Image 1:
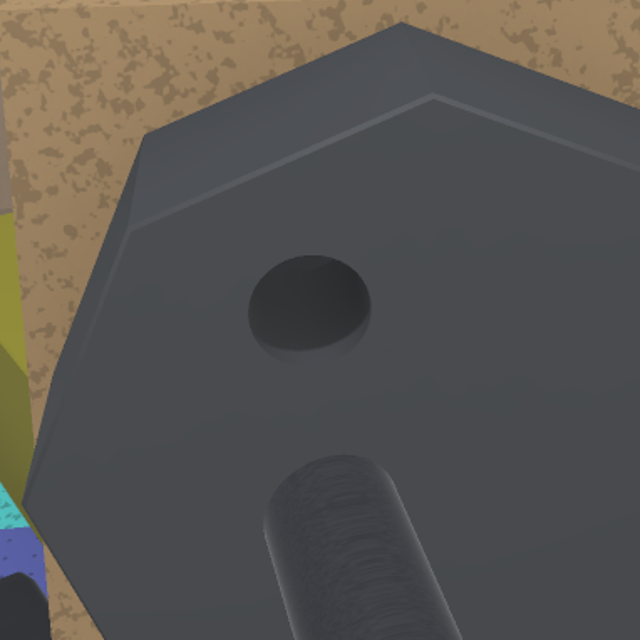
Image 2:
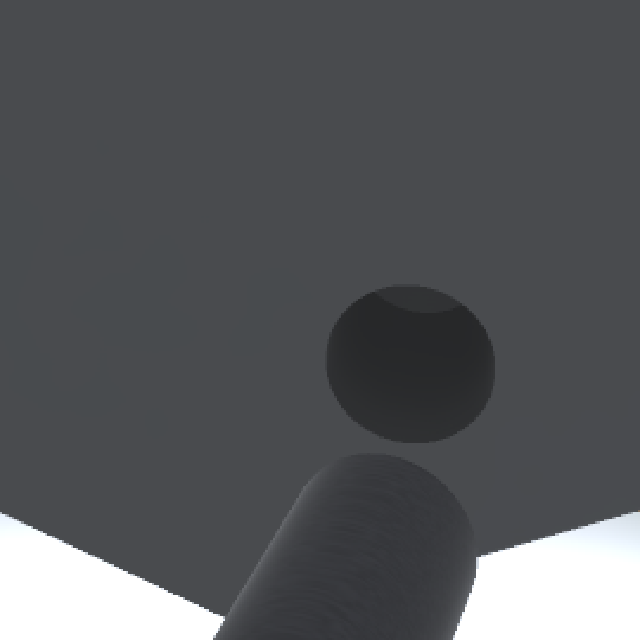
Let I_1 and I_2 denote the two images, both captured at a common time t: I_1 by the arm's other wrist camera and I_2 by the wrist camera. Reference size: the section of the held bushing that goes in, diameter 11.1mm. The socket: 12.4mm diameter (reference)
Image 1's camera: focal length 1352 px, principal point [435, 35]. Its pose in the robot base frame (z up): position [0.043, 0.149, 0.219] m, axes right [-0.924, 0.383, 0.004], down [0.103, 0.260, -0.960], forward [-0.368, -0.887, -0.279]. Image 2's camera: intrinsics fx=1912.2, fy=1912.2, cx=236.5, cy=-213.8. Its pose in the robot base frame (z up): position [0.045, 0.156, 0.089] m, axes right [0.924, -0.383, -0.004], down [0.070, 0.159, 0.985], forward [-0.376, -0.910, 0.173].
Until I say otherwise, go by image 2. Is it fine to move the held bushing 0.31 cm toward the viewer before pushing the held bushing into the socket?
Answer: No. That move goes the wrong way. Swing the held bushing's rear end 10 degrees to the right and 3 degrees away from the viewer, pivoting on its tip. Move the held bushing 0.31 cm away from the viewer. Then slide it straight in.
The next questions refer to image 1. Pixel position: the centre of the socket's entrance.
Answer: [310, 311]
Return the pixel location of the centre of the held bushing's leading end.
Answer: [331, 513]
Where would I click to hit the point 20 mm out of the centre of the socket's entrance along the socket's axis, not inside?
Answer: [322, 420]
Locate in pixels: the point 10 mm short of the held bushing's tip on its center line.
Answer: [362, 599]
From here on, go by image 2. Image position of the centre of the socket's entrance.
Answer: [410, 364]
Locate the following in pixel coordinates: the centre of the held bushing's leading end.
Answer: [383, 545]
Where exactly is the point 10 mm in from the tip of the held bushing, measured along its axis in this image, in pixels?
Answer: [339, 635]
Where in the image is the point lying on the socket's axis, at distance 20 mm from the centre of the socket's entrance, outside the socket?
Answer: [392, 513]
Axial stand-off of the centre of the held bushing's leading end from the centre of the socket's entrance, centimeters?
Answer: 2.87 cm
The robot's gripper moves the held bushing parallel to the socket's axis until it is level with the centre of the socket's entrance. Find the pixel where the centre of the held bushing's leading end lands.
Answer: [410, 325]
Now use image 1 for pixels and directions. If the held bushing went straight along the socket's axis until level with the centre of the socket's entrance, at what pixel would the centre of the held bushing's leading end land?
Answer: [311, 339]
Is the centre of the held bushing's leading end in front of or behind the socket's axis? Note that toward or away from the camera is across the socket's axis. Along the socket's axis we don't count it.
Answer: Behind
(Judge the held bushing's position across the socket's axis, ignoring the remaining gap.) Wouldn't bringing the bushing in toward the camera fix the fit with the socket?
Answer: Yes
